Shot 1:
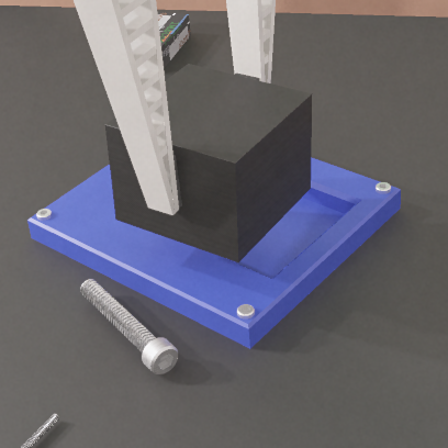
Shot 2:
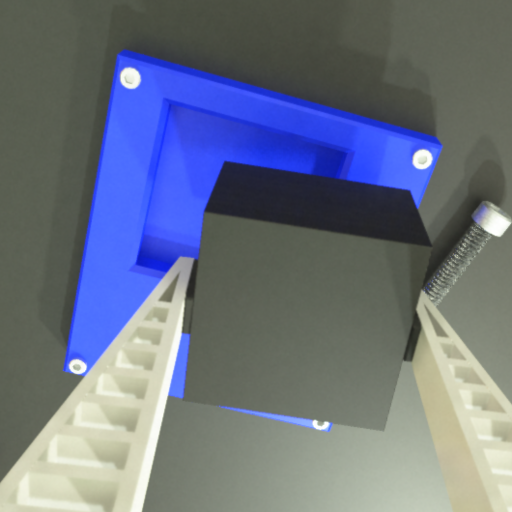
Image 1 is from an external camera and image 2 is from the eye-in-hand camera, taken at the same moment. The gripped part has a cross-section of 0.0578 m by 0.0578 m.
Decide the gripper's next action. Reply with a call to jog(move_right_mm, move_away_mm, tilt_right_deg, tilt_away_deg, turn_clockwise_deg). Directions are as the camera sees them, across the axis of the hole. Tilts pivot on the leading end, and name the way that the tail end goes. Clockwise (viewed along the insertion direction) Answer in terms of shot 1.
jog(17.4, 16.3, -2, -1, 7)
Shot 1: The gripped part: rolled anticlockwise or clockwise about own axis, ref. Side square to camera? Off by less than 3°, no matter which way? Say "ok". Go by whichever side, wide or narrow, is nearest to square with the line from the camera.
Clockwise
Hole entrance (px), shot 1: x=256, y=212
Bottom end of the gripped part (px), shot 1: x=214, y=204
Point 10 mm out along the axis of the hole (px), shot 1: x=255, y=193
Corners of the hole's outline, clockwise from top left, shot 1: x=158, y=224, x=244, y=159, x=355, y=200, x=271, y=275
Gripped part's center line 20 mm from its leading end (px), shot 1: x=212, y=162
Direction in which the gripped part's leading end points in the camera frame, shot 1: [0.07, 0.84, 0.54]
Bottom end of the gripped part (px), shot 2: x=302, y=259
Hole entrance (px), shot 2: x=236, y=213
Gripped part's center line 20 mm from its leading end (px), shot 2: x=301, y=287
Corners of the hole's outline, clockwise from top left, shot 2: x=168, y=105, x=348, y=154, x=296, y=307, x=134, y=267
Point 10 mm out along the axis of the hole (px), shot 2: x=234, y=224
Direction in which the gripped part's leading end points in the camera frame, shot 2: [0.05, -0.41, 0.91]
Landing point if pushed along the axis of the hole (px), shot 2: x=301, y=236
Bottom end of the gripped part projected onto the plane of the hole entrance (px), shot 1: x=217, y=238
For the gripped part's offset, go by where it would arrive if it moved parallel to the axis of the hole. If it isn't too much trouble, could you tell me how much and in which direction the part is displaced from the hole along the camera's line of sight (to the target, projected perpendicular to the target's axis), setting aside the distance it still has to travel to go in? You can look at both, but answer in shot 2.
7.5 mm away from the camera
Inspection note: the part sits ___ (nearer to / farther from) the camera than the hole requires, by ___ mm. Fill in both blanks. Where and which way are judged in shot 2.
Farther from, 7.5 mm
